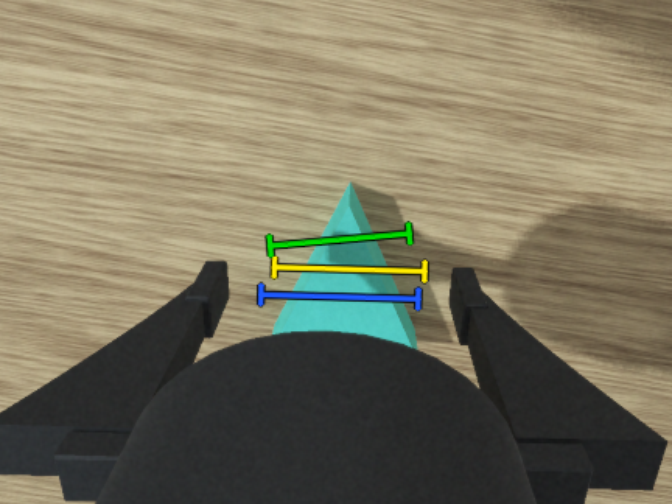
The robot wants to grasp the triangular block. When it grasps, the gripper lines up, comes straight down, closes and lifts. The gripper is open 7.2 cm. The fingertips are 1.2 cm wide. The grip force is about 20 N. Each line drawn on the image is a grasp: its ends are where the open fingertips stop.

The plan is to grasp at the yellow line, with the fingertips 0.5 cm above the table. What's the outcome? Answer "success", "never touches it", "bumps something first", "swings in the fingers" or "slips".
success
